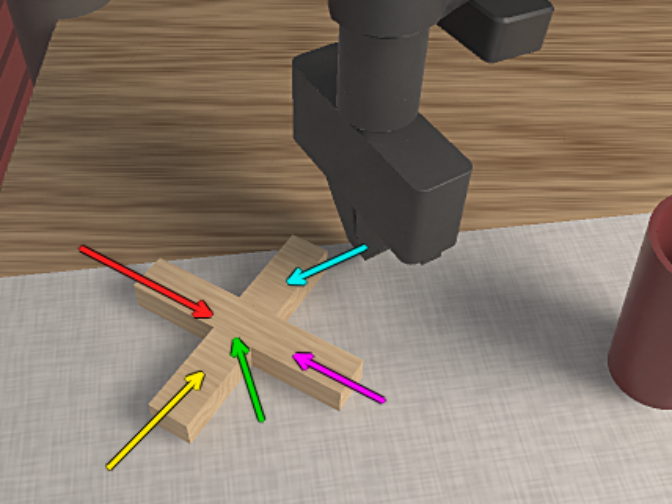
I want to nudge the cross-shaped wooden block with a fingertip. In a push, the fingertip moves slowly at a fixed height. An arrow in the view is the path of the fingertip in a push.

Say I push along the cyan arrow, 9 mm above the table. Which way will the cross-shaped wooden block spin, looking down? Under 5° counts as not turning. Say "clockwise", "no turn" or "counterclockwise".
counterclockwise
